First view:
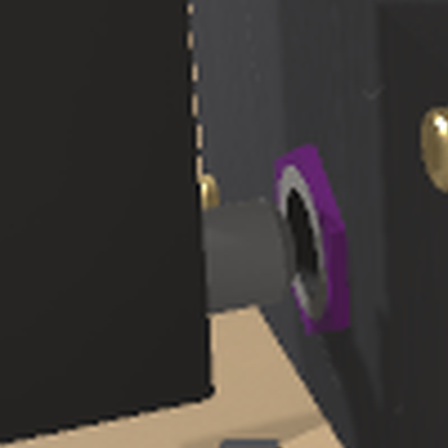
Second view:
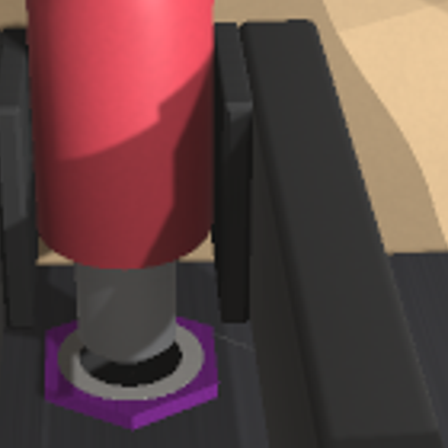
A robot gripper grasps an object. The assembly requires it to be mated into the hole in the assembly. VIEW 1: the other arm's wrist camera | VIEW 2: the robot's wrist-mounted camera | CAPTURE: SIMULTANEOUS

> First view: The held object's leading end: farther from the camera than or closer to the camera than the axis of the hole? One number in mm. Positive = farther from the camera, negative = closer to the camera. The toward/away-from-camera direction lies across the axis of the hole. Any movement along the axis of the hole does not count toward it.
0
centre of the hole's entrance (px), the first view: (302, 243)
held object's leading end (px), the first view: (285, 246)
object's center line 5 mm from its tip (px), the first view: (232, 257)
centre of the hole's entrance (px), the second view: (130, 356)
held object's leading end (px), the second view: (127, 343)
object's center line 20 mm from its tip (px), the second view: (123, 165)
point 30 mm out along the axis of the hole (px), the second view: (124, 83)
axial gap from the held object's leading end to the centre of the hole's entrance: 2 mm
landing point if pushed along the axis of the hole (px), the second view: (128, 356)
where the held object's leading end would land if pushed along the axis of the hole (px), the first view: (303, 243)
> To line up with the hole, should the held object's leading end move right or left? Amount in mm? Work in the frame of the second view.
0 mm
